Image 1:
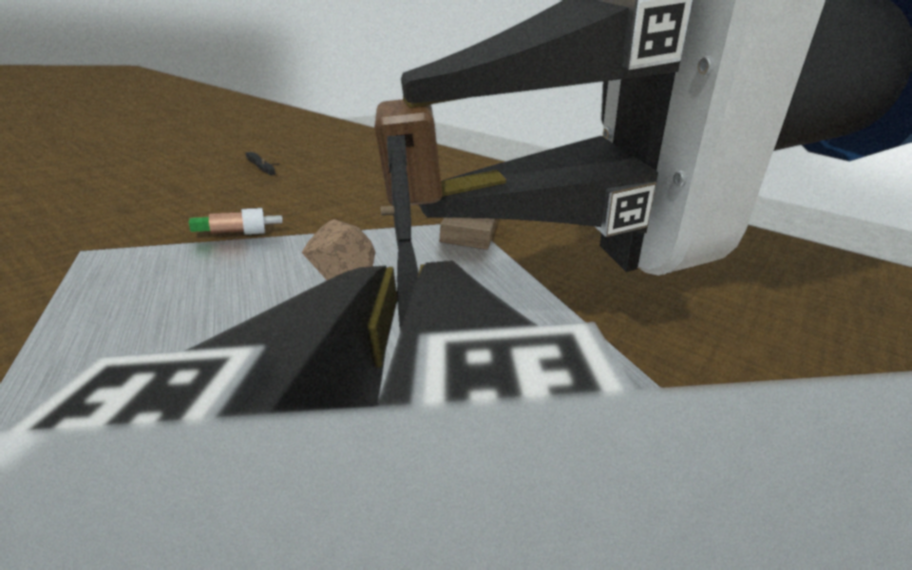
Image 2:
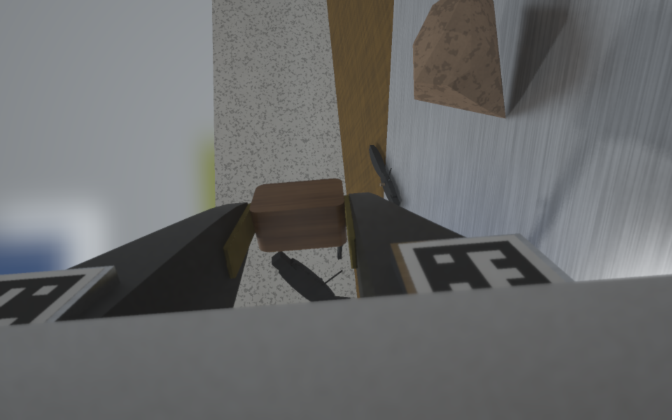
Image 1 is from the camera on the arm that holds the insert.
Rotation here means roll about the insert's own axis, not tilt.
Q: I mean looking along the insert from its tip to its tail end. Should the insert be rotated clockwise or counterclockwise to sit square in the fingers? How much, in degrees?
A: Clockwise, 10°
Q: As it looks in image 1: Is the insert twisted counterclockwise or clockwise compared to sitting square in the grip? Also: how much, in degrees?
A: Clockwise, 10°
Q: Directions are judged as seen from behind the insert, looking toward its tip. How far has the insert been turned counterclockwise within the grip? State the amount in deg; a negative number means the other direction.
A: -10
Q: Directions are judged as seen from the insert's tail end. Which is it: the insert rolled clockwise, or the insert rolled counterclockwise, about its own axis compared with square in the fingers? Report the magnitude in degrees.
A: Clockwise, 10°
